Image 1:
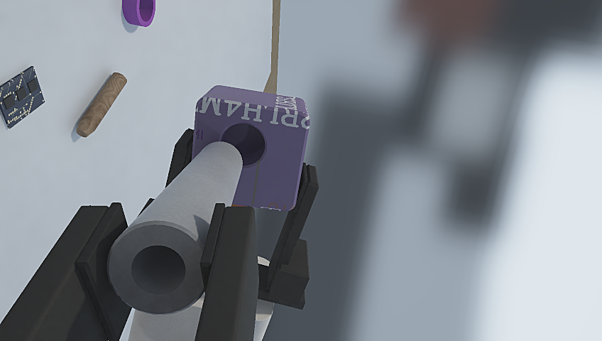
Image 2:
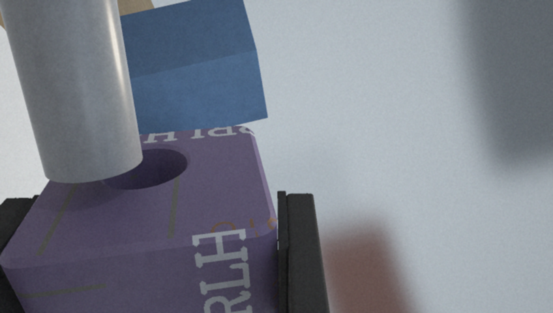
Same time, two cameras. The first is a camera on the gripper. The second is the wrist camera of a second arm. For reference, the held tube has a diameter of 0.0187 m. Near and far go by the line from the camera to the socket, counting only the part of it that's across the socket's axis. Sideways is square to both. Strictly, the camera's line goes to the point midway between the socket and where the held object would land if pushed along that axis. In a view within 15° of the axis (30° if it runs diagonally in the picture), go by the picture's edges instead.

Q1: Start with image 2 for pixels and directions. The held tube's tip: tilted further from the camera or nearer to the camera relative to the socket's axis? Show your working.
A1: If it were straight, the held tube would be seen about 63° from end-on
It's seen about 71° from end-on
Its back end leans 71 - 63 = 8° further from the camera, so its tip points nearer to the camera
So: nearer
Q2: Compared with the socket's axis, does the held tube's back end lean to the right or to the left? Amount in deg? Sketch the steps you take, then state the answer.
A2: Tip at (95, 163)
30 mm back along its center line: (62, 10)
If it were straight, that would be at (50, 12)
The difference has a component of 11.6 px to the right
At about 6.38 px/mm, that's 11.6 / 6.38 = 1.8 mm
Its back end leans asin(1.8 / 30) = 3° that way, so its tip points to the left
So: right, 3°
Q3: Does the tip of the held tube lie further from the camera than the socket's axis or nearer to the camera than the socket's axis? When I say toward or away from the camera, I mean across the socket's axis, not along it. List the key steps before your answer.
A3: Image 2: tip at (95, 163), socket at (145, 164)
Image 1: tip at (220, 163), socket at (242, 145)
Let g be the gap along the axis, d the offset away from image 2's camera, and s the offset to the right in image 2
s ≈ -9.9 mm
In image 2 it looks 2.2 mm out along the axis: 0.88 g + 0.47 d + 0.03 s = 2.2
In image 1 it looks 10.3 mm out along the axis: 0.3 g - 0.85 d - 0.44 s = 10.3
Solving: g = 5.5 mm, d = -5.0 mm
So: nearer
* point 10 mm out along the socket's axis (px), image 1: (240, 152)
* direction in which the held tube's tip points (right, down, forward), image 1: [-0.08, -0.21, 0.98]
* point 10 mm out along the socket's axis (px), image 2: (136, 125)
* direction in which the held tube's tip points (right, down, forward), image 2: [0.03, 0.93, 0.36]
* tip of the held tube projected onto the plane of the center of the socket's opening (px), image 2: (102, 186)
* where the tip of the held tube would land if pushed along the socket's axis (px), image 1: (222, 159)
